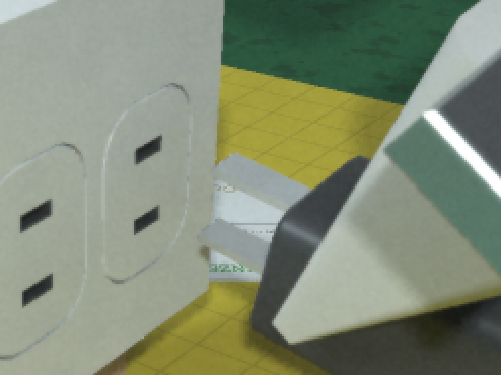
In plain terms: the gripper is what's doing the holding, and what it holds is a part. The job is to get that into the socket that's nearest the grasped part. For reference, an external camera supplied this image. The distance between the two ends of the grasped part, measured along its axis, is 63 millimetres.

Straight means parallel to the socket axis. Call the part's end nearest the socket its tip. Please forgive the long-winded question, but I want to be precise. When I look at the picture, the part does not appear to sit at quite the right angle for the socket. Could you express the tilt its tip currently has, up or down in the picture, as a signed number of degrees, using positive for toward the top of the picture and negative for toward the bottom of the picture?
+10°
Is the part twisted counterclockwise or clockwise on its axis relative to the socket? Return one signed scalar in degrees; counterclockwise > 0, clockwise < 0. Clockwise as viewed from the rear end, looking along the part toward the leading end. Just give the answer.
3
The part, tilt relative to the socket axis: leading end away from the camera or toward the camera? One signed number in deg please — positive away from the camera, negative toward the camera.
-6
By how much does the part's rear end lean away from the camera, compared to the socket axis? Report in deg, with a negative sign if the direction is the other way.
6
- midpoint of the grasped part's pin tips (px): (213, 196)
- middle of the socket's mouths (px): (147, 185)
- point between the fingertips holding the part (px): (342, 276)
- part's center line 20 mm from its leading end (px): (324, 252)
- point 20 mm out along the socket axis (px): (254, 216)
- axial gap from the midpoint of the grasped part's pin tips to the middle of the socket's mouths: 0.0125 m
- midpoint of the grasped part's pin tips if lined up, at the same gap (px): (213, 204)
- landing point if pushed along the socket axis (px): (148, 177)
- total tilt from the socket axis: 12 deg
